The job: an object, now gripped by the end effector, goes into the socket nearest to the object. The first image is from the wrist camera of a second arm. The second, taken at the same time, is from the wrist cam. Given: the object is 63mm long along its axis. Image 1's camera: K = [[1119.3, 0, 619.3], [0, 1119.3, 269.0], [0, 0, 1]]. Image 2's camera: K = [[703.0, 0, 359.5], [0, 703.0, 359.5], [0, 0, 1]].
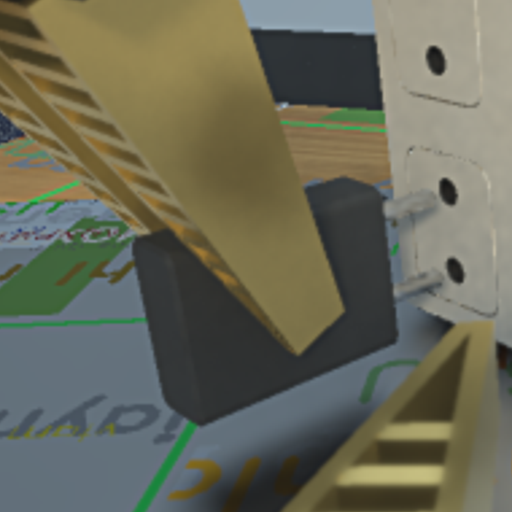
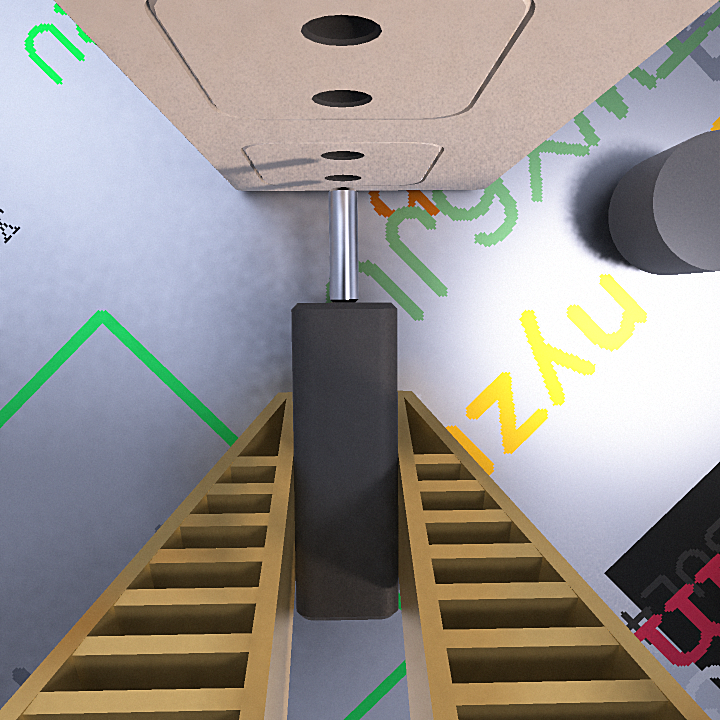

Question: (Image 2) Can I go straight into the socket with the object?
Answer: Yes. It's lined up and straight, so guide it straight in.

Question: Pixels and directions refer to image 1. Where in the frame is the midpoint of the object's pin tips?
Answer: (434, 237)

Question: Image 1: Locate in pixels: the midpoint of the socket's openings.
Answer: (451, 231)

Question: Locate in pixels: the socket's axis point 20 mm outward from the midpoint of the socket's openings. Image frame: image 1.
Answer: (379, 258)

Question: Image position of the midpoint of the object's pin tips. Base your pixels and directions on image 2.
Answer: (343, 198)

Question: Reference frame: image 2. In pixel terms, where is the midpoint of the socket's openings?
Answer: (342, 167)

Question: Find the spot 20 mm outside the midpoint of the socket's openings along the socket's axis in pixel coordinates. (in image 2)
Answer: (344, 291)

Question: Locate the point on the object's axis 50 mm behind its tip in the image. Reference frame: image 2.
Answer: (346, 498)

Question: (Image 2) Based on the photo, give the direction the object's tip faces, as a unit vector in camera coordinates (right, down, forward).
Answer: [-0.01, -1.00, -0.08]

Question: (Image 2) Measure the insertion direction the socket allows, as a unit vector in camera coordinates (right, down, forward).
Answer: [-0.01, -1.00, -0.08]

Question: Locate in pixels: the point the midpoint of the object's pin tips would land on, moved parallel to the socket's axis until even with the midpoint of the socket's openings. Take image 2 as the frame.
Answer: (342, 167)

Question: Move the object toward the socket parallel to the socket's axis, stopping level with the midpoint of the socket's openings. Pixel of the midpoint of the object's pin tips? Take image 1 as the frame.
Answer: (451, 231)
